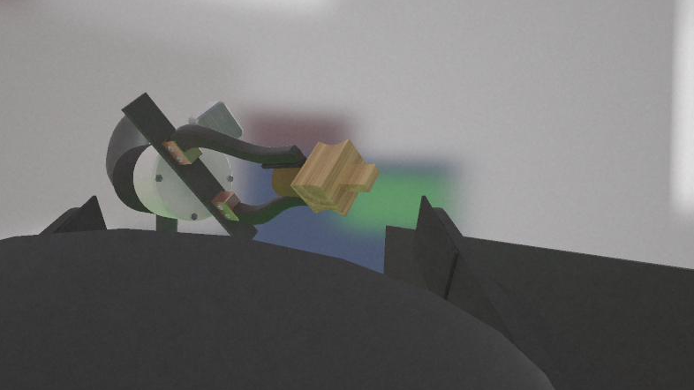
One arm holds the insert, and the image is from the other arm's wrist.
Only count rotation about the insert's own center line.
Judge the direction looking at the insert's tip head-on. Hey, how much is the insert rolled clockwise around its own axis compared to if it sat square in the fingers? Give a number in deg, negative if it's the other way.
-7.9
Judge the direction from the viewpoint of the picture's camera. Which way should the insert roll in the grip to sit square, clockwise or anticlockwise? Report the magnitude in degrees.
7.9 deg clockwise
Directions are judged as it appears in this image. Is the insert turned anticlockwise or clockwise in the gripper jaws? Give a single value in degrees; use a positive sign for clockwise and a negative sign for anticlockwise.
-7.9
